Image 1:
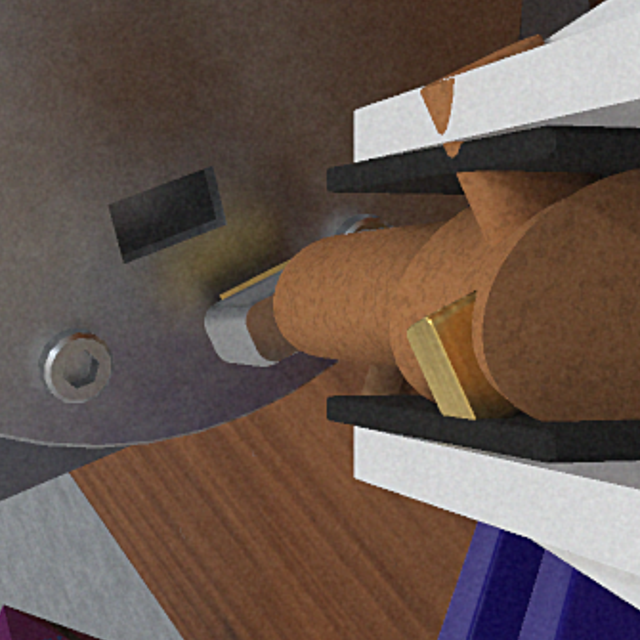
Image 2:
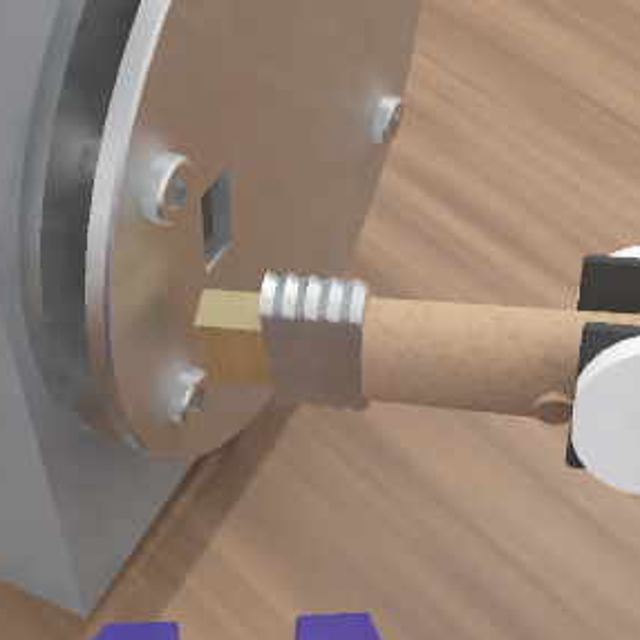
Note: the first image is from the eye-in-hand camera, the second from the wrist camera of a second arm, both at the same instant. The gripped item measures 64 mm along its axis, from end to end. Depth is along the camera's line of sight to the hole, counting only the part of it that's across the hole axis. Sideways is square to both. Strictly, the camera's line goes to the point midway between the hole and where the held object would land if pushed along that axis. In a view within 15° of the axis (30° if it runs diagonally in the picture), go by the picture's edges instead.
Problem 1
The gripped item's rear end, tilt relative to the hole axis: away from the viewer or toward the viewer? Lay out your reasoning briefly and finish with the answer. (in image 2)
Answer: If it were straight, the gripped item would be seen about 69° from end-on
It's seen about 76° from end-on
Its rear end leans 76 - 69 = 7° away from the viewer, so its tip points toward the viewer
So: Away
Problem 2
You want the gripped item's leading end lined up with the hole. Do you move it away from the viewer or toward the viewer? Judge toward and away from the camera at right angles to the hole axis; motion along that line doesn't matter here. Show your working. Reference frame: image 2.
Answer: Image 2: tip at (204, 335), hole at (217, 220)
Image 1: tip at (274, 295), hole at (168, 214)
Let g be the gap along the axis, d the offset away from image 2's camera, and s the offset downward in image 2
s ≈ 11.2 mm
In image 2 it looks 2.4 mm out along the axis: 0.92 g + 0.38 d - 0.02 s = 2.4
In image 1 it looks 2.2 mm across the axis (down is positive): -1.0 d + 0.09 s = 2.2
Solving: g = 3.3 mm, d = -1.2 mm
So: Away
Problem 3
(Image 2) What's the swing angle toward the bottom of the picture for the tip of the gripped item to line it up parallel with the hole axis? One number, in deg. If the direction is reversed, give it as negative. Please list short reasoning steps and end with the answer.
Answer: Tip at (204, 335)
30 mm back along its center line: (505, 360)
If it were straight, that would be at (482, 442)
The difference has a component of 83.7 px toward the top of the picture
At about 10.49 px/mm, that's 83.7 / 10.49 = 8.0 mm
Its rear end leans asin(8.0 / 30) = 15° that way, so its tip points toward the bottom of the picture
So: -15
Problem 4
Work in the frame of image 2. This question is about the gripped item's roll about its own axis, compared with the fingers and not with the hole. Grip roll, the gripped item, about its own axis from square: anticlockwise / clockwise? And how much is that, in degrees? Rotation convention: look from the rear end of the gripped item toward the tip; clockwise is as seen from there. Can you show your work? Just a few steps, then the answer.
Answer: Across its tip, its midline runs from (200, 353) to (209, 318)
Square in the fingers, that would run from (199, 345) to (210, 326)
So it's rolled about 26° anticlockwise
So: Anticlockwise, 26 degrees
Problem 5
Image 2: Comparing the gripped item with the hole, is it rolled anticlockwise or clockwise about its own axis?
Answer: Anticlockwise
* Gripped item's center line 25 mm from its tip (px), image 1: (376, 296)
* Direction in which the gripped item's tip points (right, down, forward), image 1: [-0.30, 0.00, 0.95]
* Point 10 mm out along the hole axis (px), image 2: (306, 252)
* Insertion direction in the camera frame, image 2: [-0.90, -0.37, 0.23]
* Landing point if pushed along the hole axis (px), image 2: (176, 324)
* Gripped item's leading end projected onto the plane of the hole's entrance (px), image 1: (257, 286)
